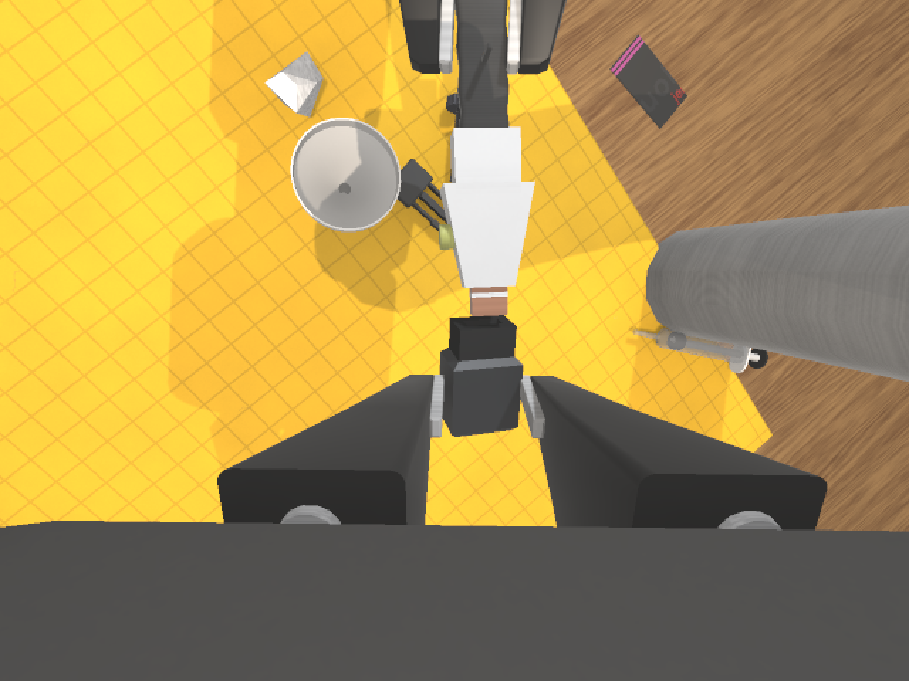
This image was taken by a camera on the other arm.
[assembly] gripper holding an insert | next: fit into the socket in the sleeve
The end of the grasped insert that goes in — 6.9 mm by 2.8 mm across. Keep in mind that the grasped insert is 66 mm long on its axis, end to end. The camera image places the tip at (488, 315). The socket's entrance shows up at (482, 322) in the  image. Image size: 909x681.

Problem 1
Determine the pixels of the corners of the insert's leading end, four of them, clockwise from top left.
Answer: (470, 315), (504, 313), (507, 314), (472, 316)

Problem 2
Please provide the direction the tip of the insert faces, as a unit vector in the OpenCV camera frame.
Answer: [0.04, 0.98, 0.18]

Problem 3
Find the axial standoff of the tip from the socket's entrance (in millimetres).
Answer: 3 mm

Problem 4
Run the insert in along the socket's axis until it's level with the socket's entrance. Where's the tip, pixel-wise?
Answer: (488, 327)

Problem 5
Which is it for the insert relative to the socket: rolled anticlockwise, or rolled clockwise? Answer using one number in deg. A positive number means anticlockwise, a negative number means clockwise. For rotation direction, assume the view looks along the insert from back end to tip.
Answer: -9.9

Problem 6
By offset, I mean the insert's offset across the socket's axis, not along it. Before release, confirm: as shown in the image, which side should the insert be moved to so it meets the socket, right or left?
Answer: Left

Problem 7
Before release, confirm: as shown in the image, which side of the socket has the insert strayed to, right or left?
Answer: Right

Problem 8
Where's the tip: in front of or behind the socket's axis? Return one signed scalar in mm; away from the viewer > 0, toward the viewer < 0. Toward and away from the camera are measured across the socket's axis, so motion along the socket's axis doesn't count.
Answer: -3

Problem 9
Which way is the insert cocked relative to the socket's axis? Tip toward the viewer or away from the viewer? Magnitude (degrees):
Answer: Toward, 12.1°

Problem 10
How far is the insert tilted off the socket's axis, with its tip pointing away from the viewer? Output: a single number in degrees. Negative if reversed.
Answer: -12.1

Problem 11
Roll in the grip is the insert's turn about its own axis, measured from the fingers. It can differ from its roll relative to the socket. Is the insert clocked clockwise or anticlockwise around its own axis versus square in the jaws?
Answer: Anticlockwise
